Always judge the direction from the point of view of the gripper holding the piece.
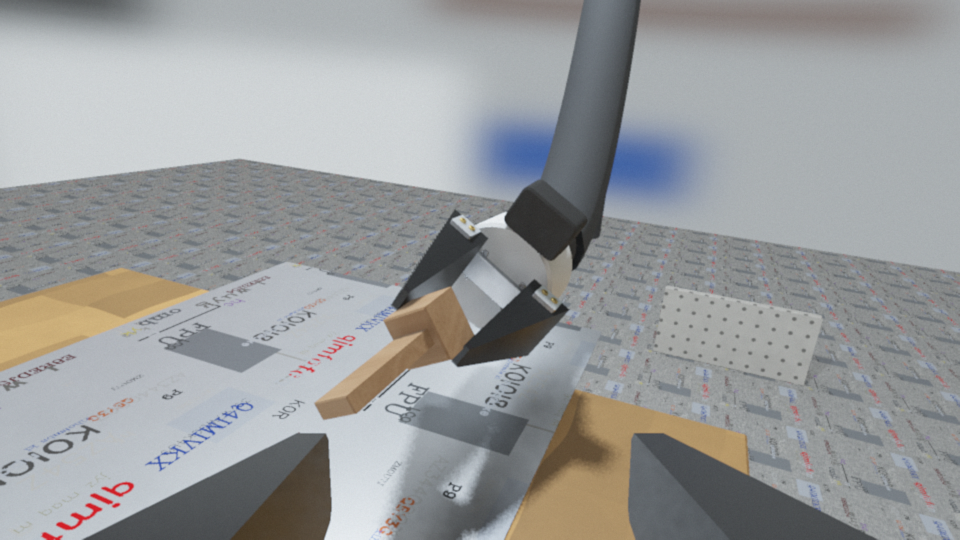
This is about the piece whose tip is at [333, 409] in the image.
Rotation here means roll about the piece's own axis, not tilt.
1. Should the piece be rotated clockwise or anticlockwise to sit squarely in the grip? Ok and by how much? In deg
29° clockwise
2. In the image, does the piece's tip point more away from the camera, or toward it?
Toward
